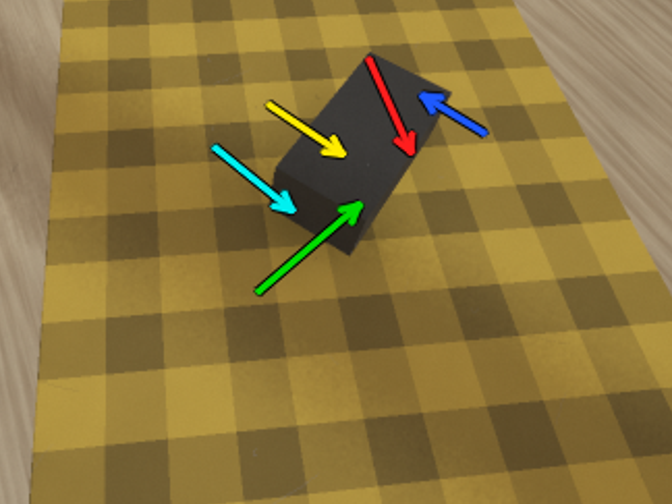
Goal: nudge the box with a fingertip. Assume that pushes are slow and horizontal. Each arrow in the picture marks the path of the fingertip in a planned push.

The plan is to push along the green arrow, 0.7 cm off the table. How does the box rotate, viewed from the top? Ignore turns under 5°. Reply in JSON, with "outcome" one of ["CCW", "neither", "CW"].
{"outcome": "CCW"}
